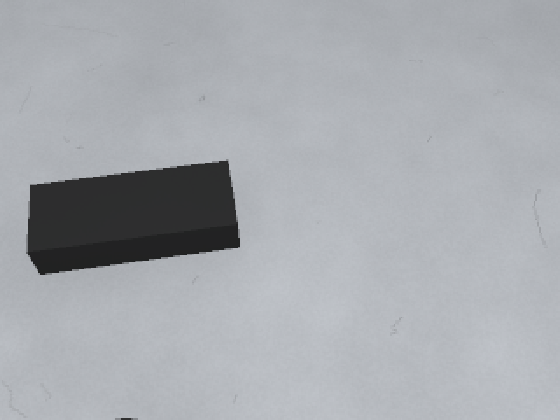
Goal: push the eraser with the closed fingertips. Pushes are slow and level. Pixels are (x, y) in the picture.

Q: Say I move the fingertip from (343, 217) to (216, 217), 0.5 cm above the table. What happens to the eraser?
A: It slides along with almost no turn.
